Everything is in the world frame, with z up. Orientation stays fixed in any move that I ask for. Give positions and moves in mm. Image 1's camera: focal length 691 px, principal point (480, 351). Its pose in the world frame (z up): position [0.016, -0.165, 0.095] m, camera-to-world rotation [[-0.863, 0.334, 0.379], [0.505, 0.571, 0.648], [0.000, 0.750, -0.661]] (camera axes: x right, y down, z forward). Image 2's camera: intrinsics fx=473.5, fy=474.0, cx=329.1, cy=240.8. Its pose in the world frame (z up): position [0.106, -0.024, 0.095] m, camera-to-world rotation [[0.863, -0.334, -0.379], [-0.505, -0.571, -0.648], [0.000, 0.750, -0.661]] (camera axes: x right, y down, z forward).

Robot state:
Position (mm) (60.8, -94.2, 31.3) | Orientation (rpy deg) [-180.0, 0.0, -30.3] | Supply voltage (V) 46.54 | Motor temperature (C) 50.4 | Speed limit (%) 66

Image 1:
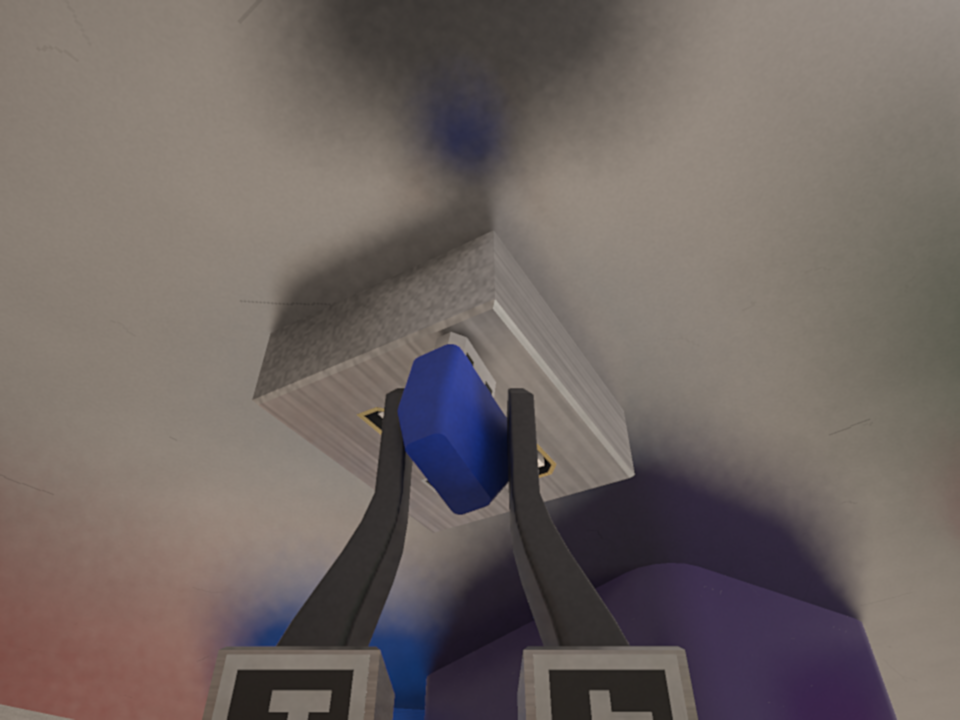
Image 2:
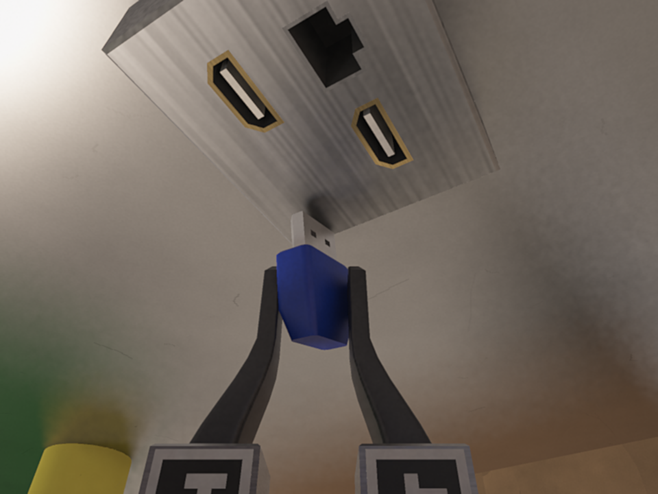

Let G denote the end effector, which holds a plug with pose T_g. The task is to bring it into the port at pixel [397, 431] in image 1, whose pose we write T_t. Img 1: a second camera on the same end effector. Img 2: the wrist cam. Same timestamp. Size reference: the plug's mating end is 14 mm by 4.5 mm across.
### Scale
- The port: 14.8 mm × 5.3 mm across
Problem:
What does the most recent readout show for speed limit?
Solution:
66%

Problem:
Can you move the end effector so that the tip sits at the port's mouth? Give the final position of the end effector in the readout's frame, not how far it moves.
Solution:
(84.4, -82.1, 29.2)

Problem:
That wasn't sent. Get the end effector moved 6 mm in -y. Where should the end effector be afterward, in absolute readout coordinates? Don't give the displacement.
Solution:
(60.8, -100.2, 31.3)
